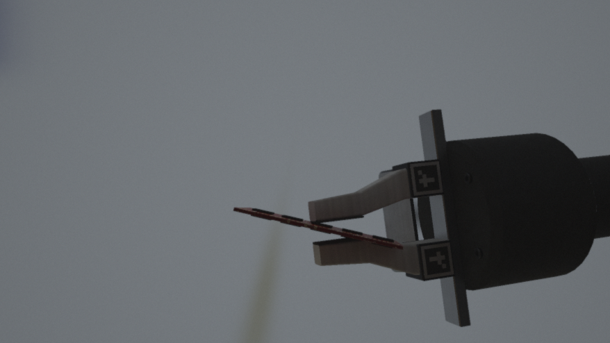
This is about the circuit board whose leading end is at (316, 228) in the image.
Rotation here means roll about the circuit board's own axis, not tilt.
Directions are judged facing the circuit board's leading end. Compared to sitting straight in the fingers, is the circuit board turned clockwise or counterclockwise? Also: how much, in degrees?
19° clockwise

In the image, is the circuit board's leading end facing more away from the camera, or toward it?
toward
